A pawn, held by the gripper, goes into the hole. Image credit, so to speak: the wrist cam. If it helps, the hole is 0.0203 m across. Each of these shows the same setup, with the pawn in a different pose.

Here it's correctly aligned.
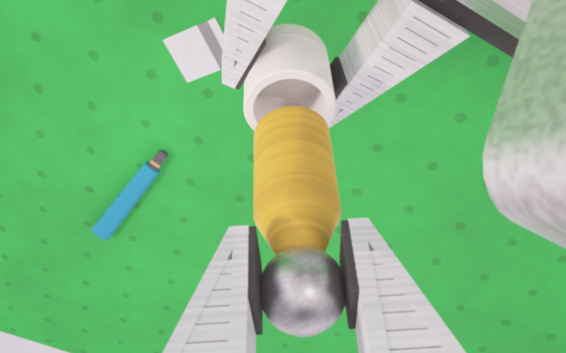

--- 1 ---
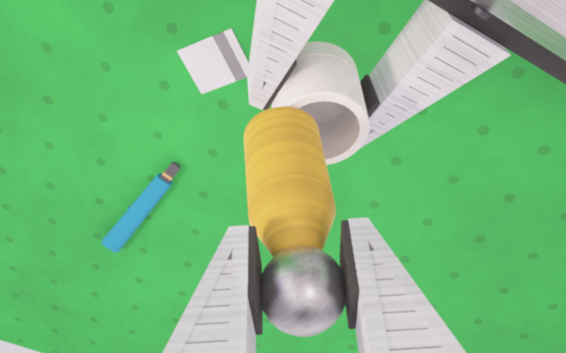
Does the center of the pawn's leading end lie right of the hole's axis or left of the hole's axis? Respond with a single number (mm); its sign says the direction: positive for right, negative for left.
-10.4
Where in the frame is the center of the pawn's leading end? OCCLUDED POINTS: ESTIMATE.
(281, 135)
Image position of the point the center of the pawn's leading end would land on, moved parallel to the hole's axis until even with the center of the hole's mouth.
(281, 133)

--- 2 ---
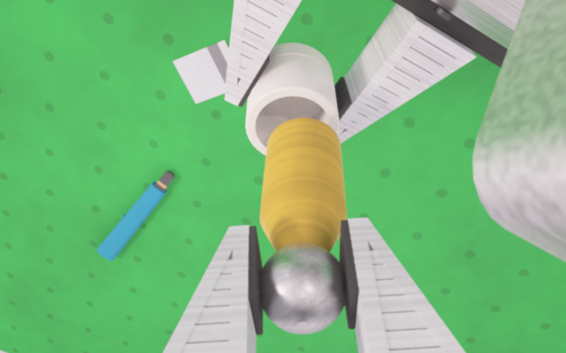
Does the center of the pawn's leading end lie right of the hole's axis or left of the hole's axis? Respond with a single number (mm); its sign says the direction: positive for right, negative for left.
2.8
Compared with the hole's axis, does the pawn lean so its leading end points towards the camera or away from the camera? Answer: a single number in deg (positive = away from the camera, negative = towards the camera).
4
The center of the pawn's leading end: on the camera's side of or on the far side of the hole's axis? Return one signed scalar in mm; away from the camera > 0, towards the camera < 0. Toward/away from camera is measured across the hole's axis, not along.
2.5
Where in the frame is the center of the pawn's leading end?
(303, 147)
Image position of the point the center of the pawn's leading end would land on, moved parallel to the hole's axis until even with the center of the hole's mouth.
(303, 134)

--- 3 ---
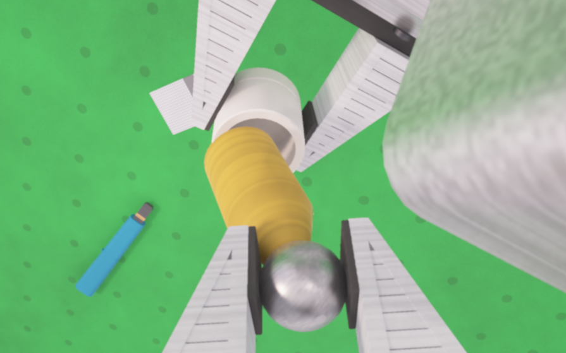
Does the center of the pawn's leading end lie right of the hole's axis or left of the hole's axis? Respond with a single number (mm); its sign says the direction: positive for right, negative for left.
-4.7
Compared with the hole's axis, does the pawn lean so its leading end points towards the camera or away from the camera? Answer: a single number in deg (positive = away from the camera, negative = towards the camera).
3
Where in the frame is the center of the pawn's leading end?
(240, 158)
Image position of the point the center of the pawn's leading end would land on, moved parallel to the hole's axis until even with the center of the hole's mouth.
(240, 150)

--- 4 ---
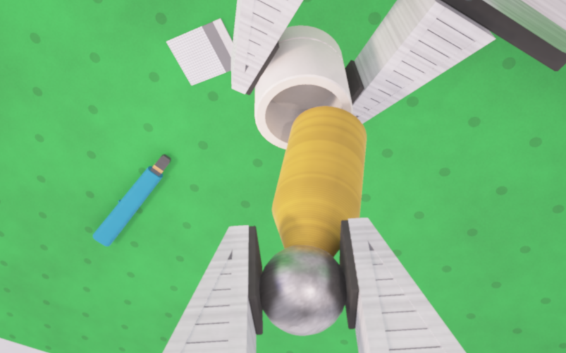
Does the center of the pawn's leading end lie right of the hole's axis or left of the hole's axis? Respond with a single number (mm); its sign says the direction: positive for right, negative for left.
5.7
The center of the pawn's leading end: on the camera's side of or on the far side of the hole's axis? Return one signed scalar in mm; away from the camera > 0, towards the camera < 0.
4.5
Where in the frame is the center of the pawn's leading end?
(328, 135)
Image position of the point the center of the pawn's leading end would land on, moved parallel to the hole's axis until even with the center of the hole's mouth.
(327, 126)

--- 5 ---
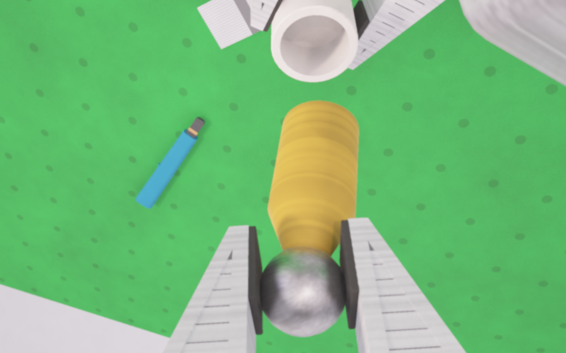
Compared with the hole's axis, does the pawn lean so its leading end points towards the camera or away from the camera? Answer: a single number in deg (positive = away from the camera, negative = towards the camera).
-2
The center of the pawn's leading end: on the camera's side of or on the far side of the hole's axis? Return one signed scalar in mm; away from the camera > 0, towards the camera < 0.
4.8
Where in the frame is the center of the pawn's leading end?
(320, 128)
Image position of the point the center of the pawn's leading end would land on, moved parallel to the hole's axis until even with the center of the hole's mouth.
(315, 60)

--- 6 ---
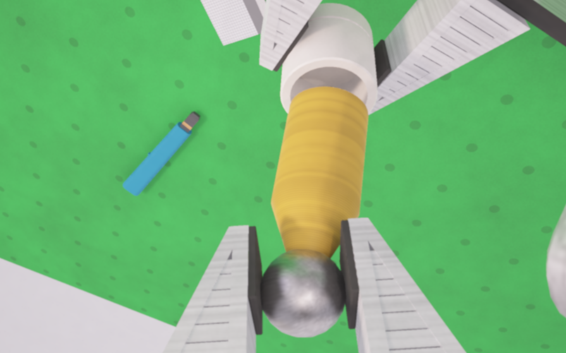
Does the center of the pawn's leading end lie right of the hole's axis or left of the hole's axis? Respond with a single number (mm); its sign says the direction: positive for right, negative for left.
0.0
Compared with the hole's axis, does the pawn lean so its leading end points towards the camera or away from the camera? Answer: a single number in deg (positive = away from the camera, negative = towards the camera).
-7
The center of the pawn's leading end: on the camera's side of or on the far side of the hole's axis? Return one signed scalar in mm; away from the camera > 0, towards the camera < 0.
-2.7
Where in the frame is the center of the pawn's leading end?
(328, 112)
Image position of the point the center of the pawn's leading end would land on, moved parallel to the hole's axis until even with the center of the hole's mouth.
(328, 89)

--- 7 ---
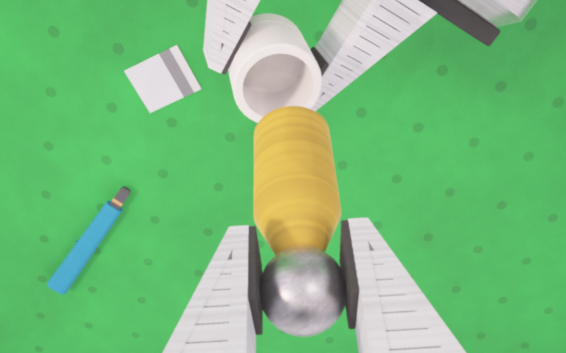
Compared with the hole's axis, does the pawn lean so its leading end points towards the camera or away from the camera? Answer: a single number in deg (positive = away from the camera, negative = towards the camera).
-6
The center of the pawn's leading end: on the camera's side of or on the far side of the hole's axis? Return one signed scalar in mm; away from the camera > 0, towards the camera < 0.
4.7
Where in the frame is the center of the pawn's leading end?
(291, 134)
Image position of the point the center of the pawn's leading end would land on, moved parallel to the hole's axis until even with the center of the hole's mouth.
(280, 102)
